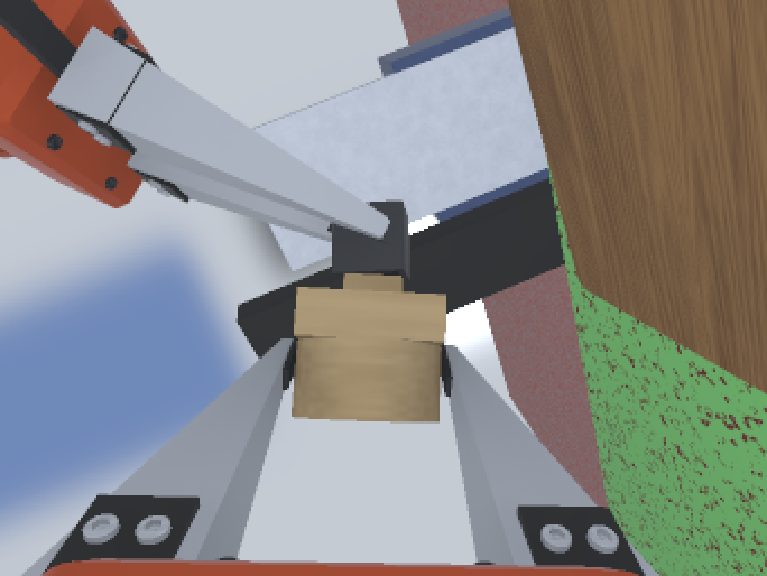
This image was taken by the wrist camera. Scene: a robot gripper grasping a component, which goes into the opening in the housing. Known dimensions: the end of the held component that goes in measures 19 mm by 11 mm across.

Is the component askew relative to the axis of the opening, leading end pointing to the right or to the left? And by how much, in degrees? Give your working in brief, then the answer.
Leading end at [373, 278]
30 mm back along its center line: [368, 368]
If it were straight, that would be at [373, 367]
The difference has a component of 4.8 px to the left
At about 3.1 px/mm, that's 4.8 / 3.1 = 1.5 mm
Its tail end leans asin(1.5 / 30) = 3° that way, so its leading end points to the right
Answer: 3 deg right
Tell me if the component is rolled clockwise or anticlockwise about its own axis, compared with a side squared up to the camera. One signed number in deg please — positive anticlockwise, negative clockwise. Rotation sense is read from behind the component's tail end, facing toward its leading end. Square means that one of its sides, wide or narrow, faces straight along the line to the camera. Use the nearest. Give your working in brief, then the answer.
Across its leading end, its midline runs from [346, 276] to [400, 279]
Square to the camera, that would run from [346, 276] to [400, 279]
So it's rolled about 0°
Answer: 0
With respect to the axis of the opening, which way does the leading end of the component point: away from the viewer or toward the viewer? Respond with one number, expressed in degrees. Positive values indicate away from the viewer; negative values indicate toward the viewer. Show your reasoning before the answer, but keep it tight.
If it were straight, the component would be seen about 74° from end-on
It's seen about 76° from end-on
Its tail end leans 76 - 74 = 2° away from the viewer, so its leading end points toward the viewer
Answer: -2
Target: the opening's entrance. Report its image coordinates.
[371, 277]
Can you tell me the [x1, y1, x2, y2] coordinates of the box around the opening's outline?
[339, 271, 402, 283]
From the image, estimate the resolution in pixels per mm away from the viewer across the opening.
0.8
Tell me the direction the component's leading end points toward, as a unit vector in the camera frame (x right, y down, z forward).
[0.04, -0.98, 0.19]
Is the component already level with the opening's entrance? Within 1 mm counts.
Yes
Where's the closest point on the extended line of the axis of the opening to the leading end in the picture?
[371, 280]
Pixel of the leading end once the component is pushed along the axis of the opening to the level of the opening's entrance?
[373, 276]
